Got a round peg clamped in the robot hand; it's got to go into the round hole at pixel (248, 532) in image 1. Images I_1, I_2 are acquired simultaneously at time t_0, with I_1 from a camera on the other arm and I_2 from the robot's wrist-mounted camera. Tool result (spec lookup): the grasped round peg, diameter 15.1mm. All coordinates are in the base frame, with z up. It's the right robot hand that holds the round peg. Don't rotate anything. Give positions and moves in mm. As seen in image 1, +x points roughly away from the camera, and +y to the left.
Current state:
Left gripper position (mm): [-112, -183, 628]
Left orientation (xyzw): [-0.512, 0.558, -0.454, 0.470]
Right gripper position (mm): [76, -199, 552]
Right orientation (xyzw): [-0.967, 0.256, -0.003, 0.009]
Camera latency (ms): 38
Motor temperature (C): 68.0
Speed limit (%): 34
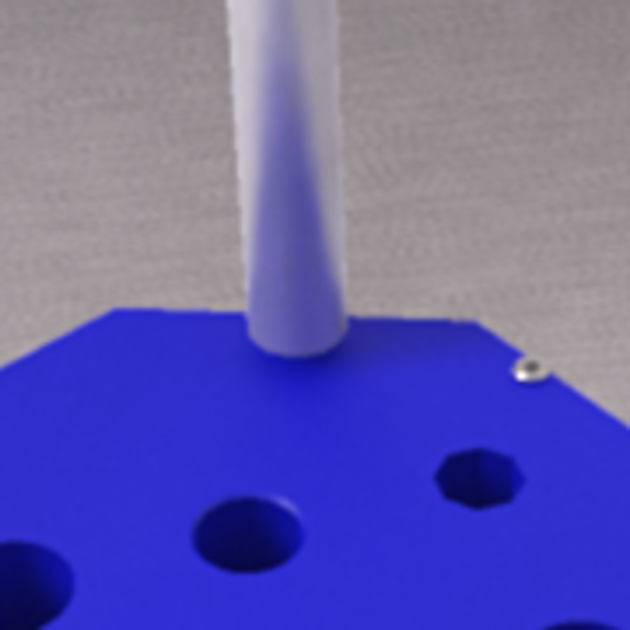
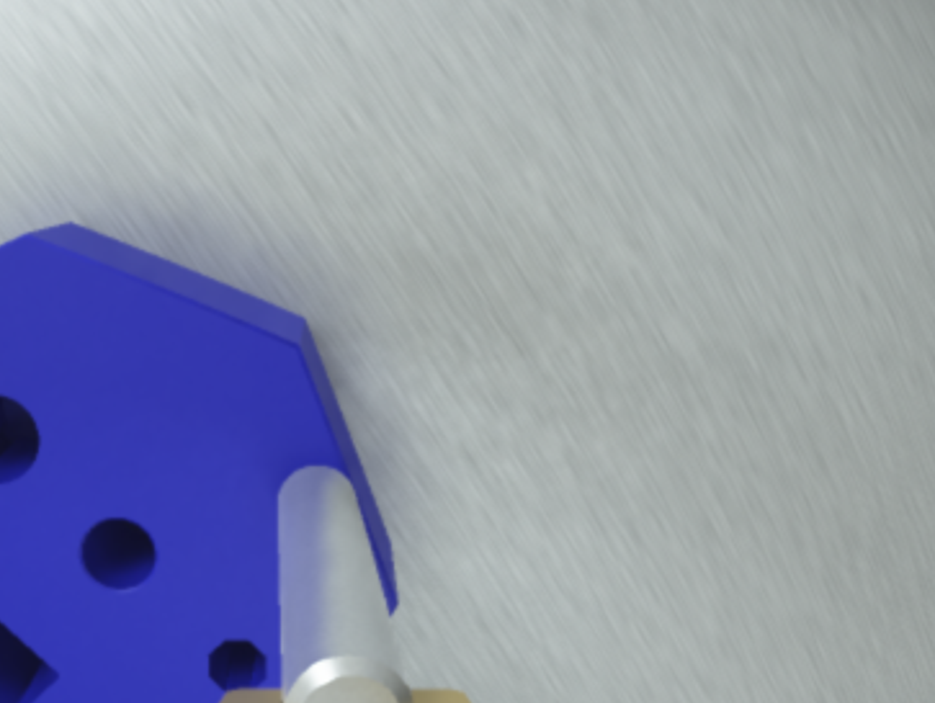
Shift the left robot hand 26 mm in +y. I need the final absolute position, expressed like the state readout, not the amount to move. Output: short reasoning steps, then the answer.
Now at [-112, -183, 628]
Move by [0, 26, 0]
x: -112 + 0 = -112
y: -183 + 26 = -157
z: 628 + 0 = 628
=> [-112, -157, 628]

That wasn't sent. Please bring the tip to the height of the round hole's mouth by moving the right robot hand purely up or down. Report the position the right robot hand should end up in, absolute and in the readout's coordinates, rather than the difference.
[76, -199, 551]

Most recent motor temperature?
68.0 C
